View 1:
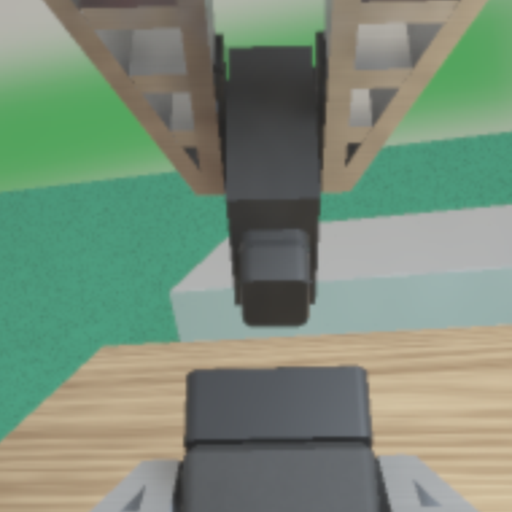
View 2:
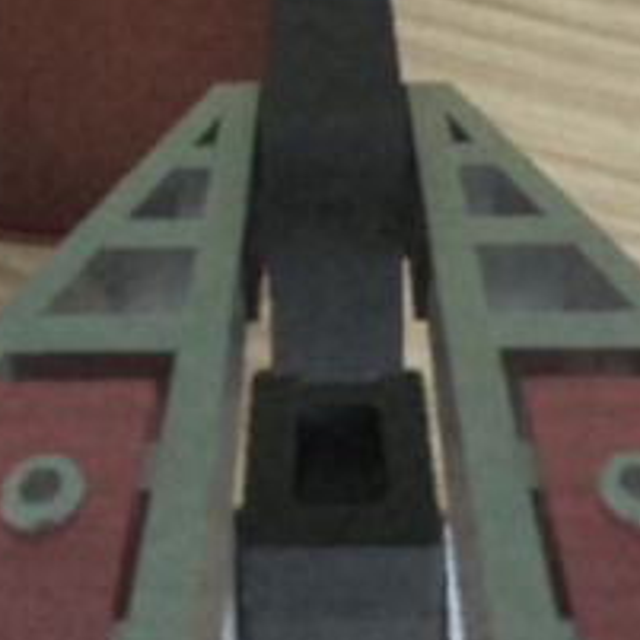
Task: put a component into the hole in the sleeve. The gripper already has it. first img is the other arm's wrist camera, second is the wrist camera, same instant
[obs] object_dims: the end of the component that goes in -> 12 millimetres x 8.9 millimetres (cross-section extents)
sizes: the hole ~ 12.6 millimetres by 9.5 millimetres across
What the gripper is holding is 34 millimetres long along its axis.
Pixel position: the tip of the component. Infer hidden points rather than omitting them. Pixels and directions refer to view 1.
(275, 304)
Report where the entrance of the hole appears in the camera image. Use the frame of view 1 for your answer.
(277, 411)
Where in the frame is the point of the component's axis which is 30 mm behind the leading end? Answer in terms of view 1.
(271, 129)
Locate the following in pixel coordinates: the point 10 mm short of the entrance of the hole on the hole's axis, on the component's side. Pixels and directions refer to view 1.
(276, 337)
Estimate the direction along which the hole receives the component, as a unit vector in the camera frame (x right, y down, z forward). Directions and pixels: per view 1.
[0.02, 0.84, -0.54]
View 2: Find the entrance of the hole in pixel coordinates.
(339, 449)
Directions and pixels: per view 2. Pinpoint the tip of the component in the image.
(337, 337)
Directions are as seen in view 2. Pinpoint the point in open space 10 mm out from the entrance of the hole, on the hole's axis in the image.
(337, 375)
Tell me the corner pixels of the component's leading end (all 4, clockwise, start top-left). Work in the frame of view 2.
(296, 297), (376, 296), (381, 382), (293, 382)
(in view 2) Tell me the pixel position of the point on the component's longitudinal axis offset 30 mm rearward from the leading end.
(332, 76)
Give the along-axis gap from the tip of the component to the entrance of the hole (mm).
14.9 mm
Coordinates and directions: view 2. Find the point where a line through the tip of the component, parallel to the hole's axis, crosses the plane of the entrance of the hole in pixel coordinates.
(339, 448)
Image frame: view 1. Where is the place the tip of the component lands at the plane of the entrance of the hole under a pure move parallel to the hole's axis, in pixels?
(277, 411)
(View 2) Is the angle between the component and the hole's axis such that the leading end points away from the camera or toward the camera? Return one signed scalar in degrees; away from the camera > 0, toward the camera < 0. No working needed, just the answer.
0
